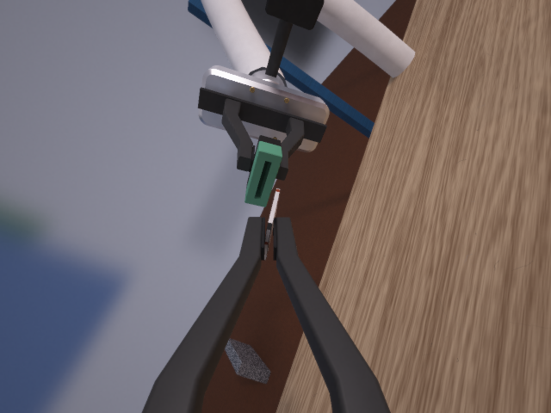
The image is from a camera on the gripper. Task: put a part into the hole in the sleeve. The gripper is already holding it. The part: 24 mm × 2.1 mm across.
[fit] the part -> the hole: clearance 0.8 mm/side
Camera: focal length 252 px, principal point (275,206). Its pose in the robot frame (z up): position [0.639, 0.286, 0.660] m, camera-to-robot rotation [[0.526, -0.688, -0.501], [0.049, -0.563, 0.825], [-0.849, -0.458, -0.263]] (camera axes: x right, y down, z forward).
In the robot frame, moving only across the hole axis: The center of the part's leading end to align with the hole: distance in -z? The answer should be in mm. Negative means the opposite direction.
-13.4
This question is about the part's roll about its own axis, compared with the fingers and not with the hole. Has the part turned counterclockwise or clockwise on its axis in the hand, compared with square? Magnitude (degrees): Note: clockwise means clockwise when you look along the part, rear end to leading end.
6 deg clockwise
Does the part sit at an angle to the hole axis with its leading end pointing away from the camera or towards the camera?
Towards
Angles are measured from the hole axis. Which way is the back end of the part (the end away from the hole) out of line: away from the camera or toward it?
Away from the camera
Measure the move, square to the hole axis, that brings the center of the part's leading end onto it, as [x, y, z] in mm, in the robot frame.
[7.6, -0.9, 13.4]
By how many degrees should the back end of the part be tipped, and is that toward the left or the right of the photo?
10°, toward the right.
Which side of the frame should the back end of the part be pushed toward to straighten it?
Right
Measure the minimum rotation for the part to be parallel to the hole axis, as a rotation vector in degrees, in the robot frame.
[6, -1, 10]
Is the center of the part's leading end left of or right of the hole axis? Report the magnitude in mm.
7.5 mm right
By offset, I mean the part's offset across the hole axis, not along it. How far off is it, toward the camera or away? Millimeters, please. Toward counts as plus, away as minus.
-13.5 mm
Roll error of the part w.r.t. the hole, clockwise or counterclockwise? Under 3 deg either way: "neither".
Counterclockwise
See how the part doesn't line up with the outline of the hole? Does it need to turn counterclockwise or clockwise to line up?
clockwise
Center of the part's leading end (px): (275,204)
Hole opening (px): (262,181)
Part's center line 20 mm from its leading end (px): (270,228)
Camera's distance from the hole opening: 14.6 cm
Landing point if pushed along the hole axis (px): (275,200)
